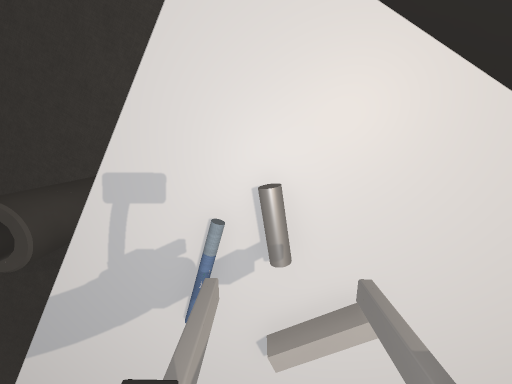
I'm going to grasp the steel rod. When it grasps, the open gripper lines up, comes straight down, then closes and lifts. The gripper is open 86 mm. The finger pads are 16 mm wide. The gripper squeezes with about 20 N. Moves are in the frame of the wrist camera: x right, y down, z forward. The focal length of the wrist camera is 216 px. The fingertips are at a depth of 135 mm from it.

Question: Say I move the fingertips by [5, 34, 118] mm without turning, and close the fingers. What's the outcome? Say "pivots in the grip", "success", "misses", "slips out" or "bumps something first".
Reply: misses

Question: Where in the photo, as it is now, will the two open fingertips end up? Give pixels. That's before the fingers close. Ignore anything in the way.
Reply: [240, 272] and [313, 273]

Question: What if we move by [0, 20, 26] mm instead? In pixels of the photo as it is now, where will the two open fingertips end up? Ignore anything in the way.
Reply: [224, 300] and [340, 301]

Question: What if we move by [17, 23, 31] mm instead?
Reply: [248, 301] and [360, 302]
